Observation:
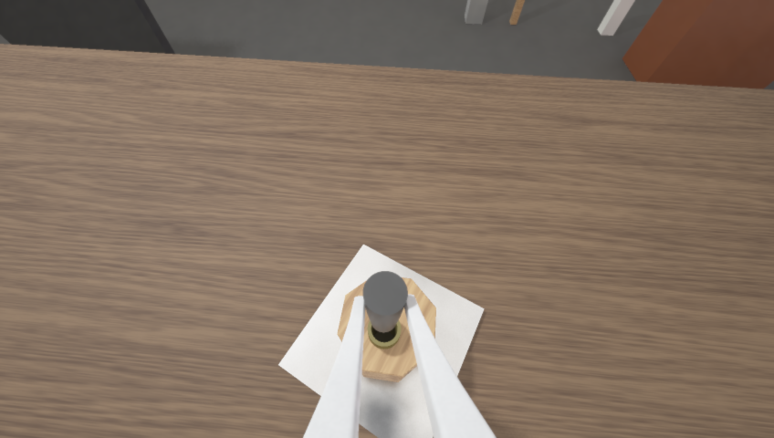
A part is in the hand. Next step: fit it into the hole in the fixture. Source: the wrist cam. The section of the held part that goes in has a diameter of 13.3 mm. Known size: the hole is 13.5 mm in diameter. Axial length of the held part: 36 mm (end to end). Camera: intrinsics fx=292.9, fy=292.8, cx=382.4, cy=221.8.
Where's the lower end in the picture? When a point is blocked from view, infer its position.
(383, 318)

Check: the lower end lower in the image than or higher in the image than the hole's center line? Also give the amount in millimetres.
3 mm lower

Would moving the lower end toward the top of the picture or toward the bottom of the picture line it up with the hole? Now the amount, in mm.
3 mm up

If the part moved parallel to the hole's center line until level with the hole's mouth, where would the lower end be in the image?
(383, 333)

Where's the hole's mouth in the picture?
(384, 328)

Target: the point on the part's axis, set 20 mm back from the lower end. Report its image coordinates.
(384, 305)

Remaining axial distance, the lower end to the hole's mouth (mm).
Can't tell exactly from nearly end-on: probably 28 to 45 mm. A side view would settle it.

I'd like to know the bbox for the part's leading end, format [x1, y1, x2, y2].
[370, 304, 397, 332]

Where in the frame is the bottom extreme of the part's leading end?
(383, 332)

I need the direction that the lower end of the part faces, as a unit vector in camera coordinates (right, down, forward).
[-0.01, 0.51, 0.86]

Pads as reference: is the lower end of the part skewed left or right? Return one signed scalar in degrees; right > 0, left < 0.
0

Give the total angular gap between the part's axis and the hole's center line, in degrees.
2
